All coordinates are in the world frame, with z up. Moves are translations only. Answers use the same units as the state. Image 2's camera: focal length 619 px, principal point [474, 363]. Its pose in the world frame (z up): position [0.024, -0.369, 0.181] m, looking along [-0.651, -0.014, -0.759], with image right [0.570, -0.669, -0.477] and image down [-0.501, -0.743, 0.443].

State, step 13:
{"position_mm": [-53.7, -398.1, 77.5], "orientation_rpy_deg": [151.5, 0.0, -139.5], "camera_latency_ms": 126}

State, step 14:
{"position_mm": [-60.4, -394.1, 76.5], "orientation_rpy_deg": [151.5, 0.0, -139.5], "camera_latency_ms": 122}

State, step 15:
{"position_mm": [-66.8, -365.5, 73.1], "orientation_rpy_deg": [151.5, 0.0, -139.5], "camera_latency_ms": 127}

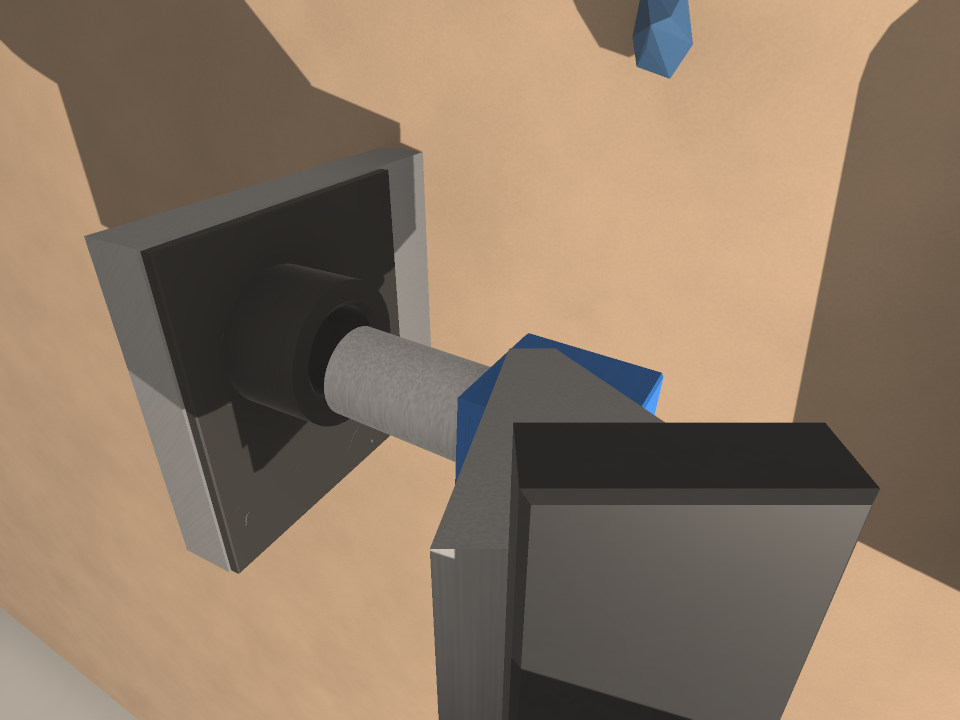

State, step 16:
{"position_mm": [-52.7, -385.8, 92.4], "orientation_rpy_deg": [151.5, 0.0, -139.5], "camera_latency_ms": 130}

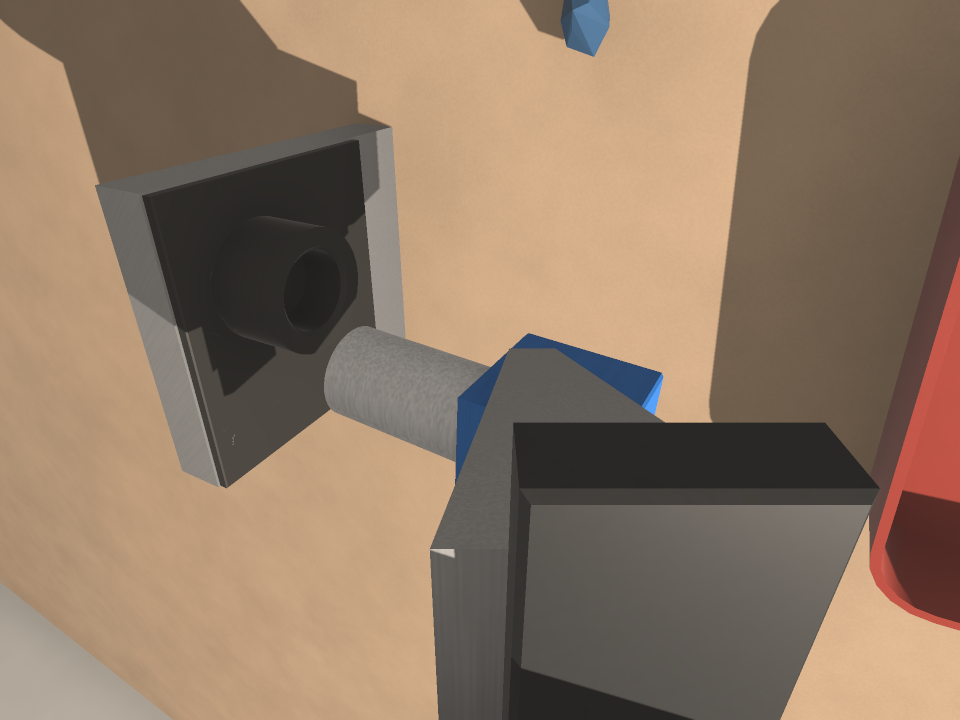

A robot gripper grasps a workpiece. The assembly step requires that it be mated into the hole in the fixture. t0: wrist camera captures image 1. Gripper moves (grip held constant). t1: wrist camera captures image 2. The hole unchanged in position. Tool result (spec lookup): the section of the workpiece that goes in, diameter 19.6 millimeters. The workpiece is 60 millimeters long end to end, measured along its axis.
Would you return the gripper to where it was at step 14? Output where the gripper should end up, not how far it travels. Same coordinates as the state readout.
[-60.4, -394.1, 76.5]

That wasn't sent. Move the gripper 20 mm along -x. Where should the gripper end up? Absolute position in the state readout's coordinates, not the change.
[-72.7, -385.8, 92.4]
